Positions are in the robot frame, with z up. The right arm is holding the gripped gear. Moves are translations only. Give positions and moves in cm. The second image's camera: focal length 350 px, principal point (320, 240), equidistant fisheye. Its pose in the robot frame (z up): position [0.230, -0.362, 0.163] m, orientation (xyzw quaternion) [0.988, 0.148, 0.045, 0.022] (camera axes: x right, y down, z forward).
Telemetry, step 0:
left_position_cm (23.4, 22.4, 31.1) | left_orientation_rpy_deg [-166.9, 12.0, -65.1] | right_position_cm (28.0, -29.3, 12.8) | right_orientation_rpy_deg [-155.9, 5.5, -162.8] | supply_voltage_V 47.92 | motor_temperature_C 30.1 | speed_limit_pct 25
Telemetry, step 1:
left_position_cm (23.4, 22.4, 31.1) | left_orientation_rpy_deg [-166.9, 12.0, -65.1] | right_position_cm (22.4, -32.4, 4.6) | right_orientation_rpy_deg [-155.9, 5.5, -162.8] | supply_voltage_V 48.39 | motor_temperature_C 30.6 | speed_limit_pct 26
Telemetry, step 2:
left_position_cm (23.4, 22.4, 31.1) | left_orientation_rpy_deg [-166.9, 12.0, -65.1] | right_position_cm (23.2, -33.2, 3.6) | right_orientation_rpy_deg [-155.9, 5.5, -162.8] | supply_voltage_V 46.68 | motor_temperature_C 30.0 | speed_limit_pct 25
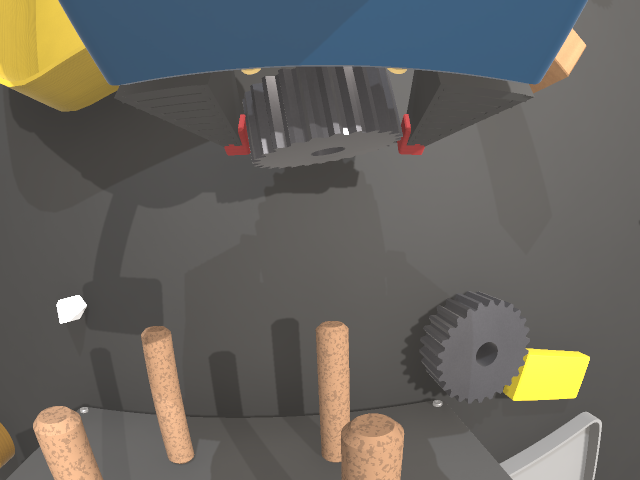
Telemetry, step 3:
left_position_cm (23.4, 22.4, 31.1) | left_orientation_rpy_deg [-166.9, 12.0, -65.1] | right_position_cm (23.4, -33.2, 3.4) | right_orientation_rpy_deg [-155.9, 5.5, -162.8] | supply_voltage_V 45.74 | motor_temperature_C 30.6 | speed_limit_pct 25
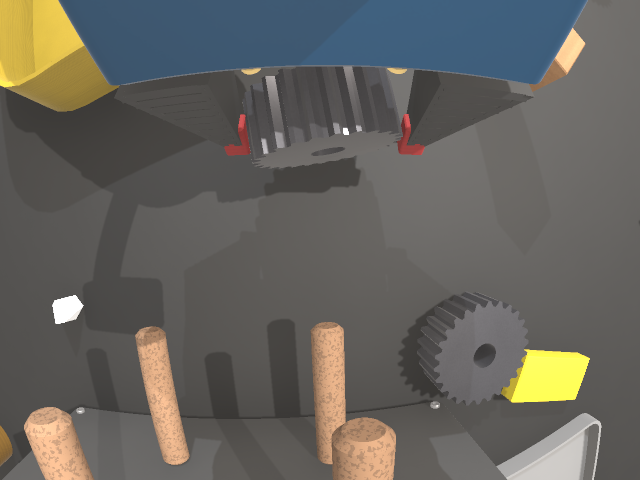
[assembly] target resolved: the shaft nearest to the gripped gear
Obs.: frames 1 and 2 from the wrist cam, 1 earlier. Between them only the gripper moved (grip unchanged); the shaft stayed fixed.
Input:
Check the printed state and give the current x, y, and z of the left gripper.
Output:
(23.4, 22.4, 31.1)

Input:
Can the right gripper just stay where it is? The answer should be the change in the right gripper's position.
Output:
(0.0, 0.0, 0.0)
